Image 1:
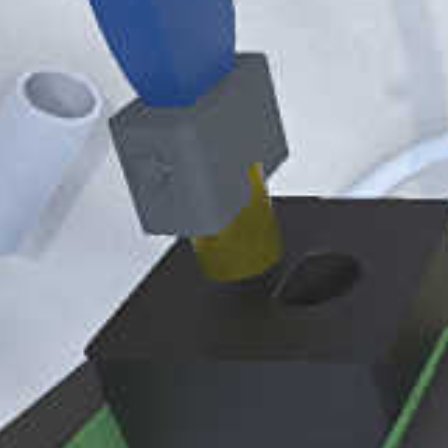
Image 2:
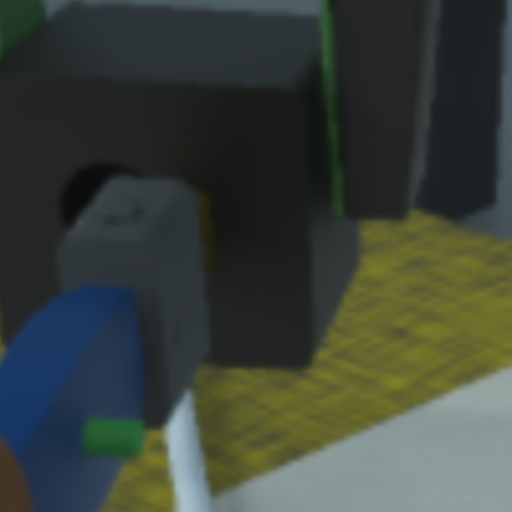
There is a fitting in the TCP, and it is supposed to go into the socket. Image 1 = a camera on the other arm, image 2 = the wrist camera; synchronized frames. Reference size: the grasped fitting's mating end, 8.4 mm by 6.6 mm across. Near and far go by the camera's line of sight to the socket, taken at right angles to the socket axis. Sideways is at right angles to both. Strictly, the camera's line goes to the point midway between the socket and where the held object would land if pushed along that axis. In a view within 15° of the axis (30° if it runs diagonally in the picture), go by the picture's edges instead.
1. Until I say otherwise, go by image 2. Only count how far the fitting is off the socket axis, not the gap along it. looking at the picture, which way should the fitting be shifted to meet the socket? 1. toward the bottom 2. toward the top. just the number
2
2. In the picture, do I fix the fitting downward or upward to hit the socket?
Fix it upward in the picture.
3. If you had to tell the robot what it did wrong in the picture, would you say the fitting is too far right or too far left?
I'd say it's too far right.
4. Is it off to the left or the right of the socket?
right
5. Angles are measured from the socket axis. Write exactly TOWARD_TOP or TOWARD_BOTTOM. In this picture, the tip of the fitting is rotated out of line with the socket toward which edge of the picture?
TOWARD_TOP
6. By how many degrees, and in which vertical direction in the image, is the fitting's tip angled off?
3° up
